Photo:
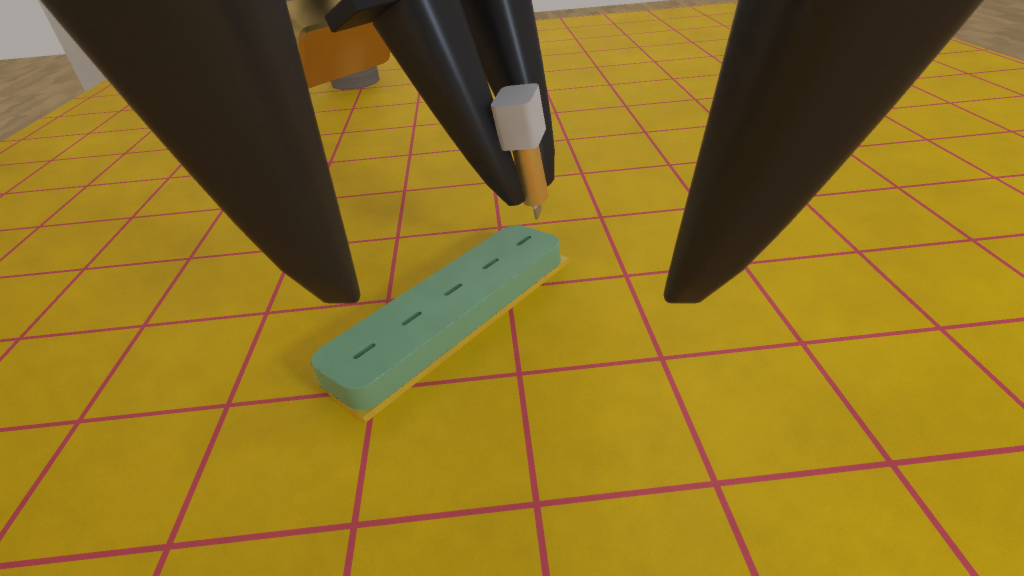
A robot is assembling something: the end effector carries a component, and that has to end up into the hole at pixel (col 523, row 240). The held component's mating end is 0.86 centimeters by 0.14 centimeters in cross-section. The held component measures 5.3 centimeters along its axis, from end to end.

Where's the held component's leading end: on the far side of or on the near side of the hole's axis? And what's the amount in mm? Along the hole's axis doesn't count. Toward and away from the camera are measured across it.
6.2 mm to the near side
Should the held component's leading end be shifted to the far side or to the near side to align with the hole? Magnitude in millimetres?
6.2 mm to the far side
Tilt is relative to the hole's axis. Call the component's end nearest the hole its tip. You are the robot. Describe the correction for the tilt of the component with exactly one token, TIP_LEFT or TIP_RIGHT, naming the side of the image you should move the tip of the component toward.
TIP_LEFT
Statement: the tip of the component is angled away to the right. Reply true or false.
true
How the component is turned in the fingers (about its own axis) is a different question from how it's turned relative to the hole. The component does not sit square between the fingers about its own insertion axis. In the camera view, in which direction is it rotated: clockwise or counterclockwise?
Counterclockwise
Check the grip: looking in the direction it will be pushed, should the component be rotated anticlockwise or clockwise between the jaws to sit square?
It should be rotated clockwise between the jaws.
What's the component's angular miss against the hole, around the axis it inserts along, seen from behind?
25 degrees counterclockwise
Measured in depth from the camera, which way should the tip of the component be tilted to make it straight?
Toward the camera
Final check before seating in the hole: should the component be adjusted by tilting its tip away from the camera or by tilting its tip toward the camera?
It should be adjusted by tilting its tip 6° toward the camera.
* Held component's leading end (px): (538, 214)
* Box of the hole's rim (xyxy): [516, 235, 531, 245]
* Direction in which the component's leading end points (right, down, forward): [0.20, 0.75, 0.63]
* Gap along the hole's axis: 15.8 mm
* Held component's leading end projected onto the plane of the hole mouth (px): (541, 245)
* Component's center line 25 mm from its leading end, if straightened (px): (532, 159)
